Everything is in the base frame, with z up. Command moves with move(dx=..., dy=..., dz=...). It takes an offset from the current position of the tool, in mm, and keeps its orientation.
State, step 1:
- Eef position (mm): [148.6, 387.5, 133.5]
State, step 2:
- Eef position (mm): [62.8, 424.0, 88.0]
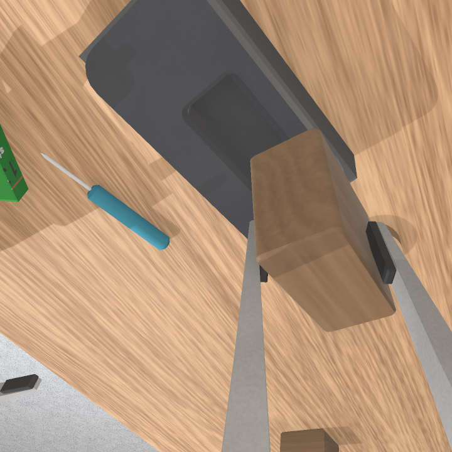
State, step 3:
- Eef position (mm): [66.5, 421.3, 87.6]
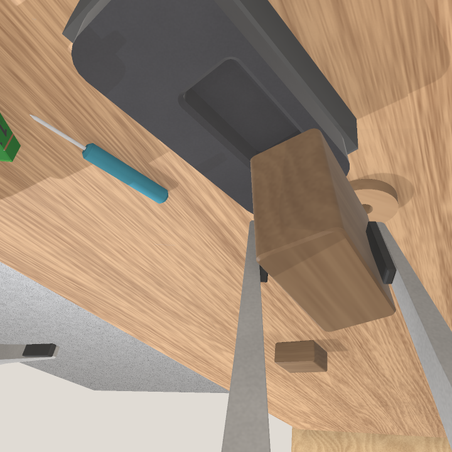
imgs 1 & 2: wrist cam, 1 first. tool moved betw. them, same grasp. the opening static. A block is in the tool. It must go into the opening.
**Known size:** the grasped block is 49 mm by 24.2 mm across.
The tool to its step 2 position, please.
move(dx=-3.7, dy=2.7, dz=0.4)
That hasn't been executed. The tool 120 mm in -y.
move(dx=0.0, dy=-120.0, dz=0.0)
